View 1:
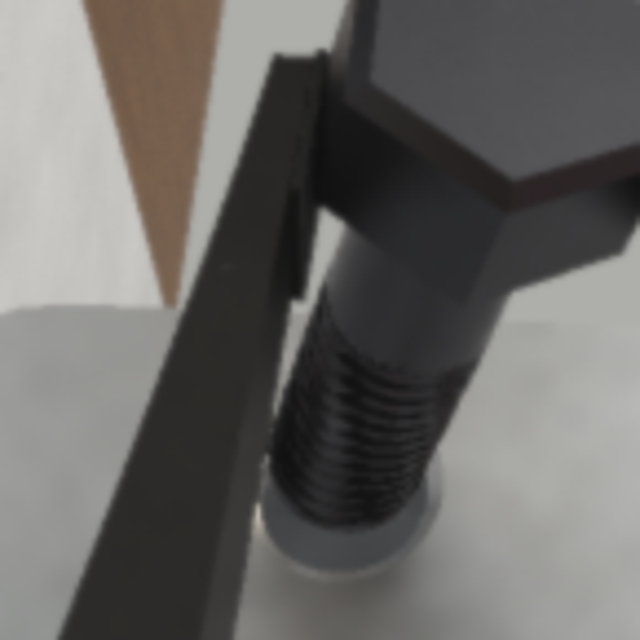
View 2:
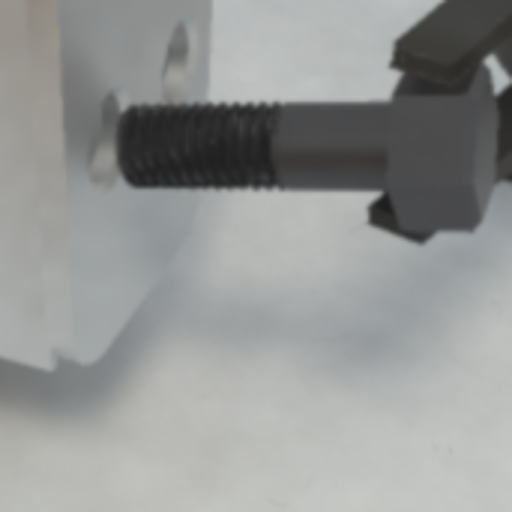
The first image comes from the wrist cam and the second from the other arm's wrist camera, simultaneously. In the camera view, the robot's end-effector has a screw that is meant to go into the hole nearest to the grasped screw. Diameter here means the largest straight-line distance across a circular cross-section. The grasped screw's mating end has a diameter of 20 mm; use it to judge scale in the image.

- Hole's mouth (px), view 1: (342, 483)
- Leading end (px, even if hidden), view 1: (343, 460)
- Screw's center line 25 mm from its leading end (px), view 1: (386, 356)
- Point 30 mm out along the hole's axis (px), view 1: (337, 351)
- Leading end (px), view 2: (132, 146)
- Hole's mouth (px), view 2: (110, 141)
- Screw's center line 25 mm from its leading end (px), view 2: (231, 146)
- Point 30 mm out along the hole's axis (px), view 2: (230, 169)
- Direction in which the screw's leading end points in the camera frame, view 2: [-0.94, -0.08, 0.33]
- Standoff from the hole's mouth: 5.5 mm
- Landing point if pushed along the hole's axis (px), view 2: (110, 141)
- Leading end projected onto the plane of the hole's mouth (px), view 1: (344, 482)
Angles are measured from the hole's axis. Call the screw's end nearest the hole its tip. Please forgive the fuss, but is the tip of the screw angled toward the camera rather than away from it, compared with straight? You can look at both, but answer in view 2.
No
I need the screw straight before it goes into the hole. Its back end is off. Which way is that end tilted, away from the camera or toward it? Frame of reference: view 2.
Toward the camera.
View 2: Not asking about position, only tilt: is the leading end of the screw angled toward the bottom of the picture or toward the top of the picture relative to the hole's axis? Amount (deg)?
Down, 12°
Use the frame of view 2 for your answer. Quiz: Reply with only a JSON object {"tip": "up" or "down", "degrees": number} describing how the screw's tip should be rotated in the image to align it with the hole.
{"tip": "up", "degrees": 12}
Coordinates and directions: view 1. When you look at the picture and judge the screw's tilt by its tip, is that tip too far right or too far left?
The tip is too far left.
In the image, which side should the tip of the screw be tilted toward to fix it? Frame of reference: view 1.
Right
